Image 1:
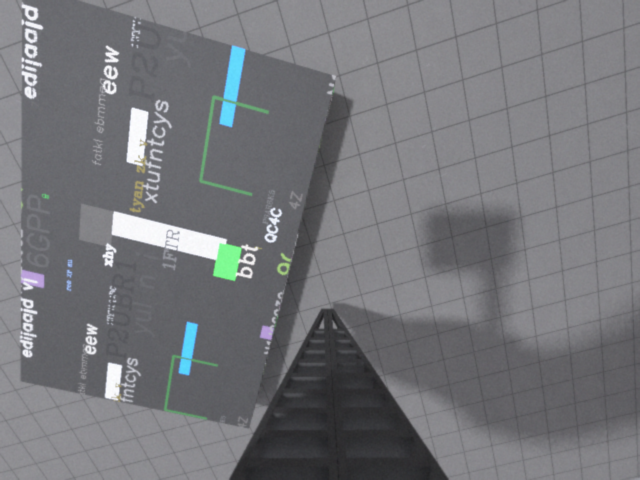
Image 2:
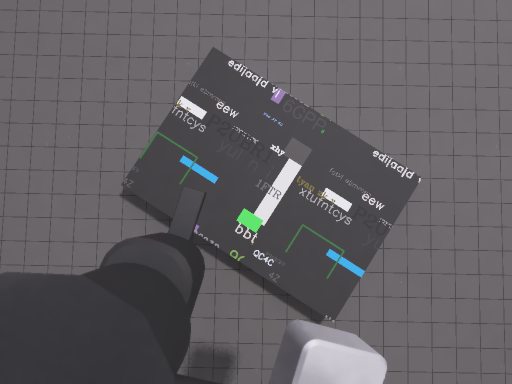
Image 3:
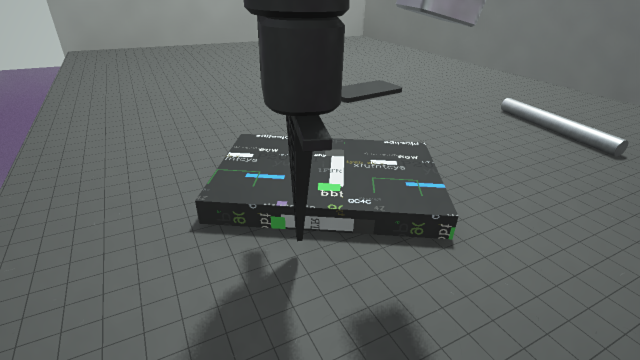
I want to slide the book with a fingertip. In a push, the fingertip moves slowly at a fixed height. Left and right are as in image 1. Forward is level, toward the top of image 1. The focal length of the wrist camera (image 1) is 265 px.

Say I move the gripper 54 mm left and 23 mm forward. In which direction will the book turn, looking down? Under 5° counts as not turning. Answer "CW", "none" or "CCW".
none
